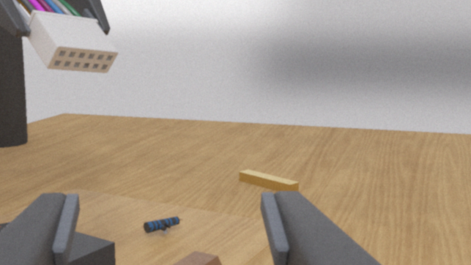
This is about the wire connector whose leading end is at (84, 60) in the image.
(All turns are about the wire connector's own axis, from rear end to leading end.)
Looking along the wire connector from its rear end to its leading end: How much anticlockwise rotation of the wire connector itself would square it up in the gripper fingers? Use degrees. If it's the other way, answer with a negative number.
-8
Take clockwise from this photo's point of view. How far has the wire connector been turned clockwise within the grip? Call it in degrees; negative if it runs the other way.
+8
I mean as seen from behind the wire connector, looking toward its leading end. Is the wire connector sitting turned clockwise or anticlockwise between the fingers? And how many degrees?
anticlockwise, 8 deg
